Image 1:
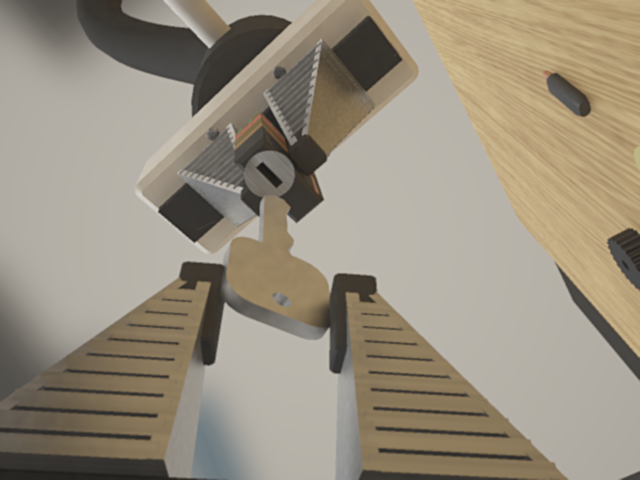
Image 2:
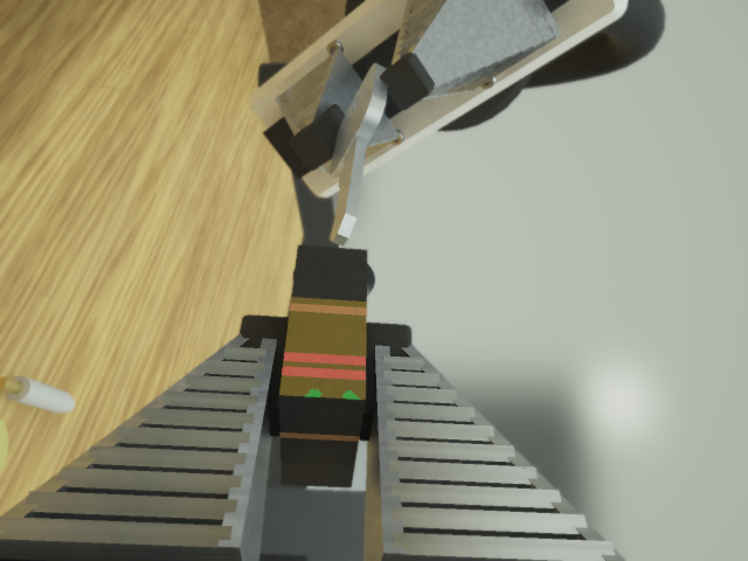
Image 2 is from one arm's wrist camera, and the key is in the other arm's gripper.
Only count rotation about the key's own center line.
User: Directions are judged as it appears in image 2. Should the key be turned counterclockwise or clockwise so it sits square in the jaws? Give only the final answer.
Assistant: Clockwise
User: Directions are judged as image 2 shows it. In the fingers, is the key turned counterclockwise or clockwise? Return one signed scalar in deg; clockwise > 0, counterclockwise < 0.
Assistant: -23
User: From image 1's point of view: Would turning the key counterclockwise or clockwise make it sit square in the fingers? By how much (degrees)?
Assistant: Counterclockwise, 23 deg
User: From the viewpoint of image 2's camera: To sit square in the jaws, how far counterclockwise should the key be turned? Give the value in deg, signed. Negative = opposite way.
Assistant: -23
